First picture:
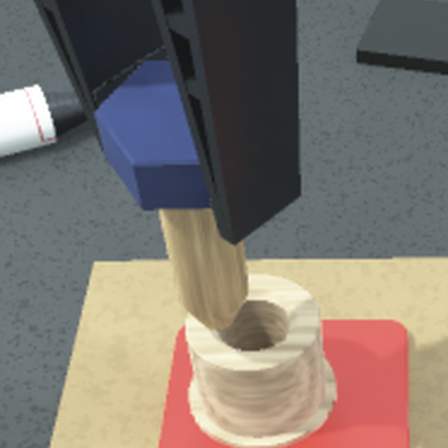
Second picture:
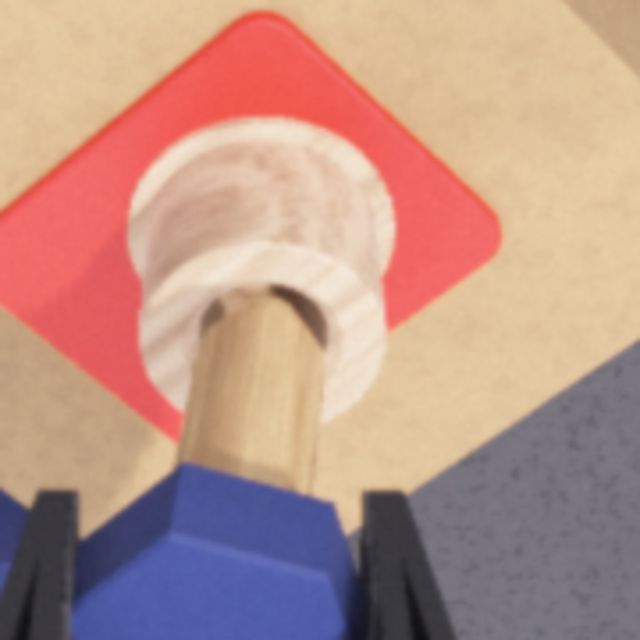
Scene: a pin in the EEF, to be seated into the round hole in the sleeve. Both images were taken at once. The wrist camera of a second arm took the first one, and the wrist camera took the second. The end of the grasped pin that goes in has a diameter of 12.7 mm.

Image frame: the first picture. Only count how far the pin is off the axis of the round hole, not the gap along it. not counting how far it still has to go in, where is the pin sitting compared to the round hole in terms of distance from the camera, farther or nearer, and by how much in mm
nearer, 4.2 mm
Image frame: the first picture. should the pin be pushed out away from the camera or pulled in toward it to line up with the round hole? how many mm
pushed out away from the camera, 4.2 mm
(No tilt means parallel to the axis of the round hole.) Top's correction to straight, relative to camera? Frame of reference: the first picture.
7.2° away from the camera.
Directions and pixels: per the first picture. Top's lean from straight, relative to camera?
7.2° toward the camera.
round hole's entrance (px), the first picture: [252, 319]
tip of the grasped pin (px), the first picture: [217, 316]
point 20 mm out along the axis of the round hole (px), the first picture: [241, 236]
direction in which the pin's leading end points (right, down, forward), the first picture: [-0.01, 0.54, 0.84]
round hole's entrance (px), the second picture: [263, 344]
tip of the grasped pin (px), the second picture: [267, 322]
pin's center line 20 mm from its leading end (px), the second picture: [247, 444]
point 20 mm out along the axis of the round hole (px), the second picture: [265, 475]
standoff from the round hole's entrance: 0.59 cm
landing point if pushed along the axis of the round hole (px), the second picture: [266, 286]
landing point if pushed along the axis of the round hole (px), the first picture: [221, 340]
